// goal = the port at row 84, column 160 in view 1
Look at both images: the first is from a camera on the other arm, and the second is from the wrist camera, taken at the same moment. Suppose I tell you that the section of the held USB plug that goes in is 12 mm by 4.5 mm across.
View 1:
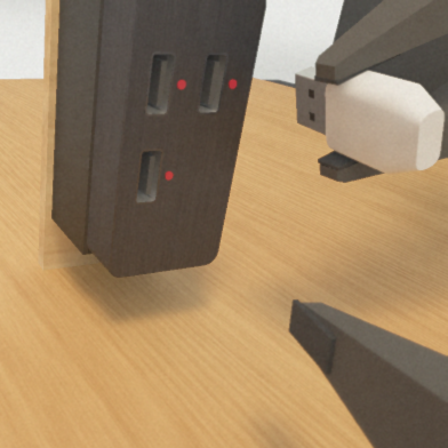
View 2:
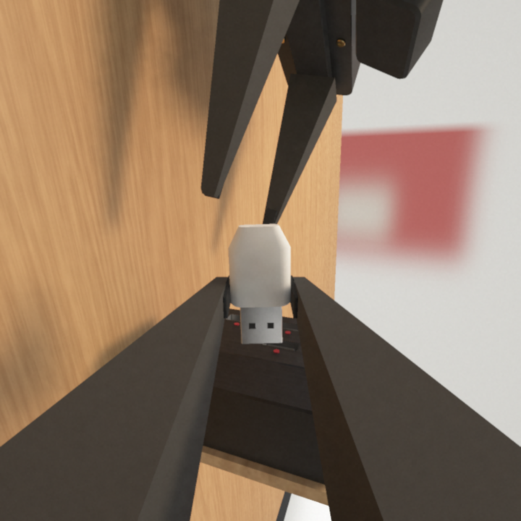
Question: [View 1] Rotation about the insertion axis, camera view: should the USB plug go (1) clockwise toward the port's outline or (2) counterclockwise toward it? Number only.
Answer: 1

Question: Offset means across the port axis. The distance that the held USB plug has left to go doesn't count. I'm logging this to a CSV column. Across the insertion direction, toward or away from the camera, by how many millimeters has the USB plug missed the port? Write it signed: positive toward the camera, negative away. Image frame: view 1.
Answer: -30.4

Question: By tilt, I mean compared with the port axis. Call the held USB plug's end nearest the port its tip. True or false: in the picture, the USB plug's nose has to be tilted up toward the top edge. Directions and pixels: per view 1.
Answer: False

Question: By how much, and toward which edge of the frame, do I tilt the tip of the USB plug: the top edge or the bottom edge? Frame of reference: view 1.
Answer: 2° toward the bottom edge

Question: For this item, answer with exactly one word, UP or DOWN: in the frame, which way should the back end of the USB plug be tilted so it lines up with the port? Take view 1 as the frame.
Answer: UP

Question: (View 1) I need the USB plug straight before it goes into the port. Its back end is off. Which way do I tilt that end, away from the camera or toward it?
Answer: Away from the camera.

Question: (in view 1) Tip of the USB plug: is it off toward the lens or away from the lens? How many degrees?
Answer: Away from the lens, 2°

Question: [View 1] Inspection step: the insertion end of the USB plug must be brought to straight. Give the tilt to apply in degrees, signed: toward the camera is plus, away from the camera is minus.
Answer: 2°
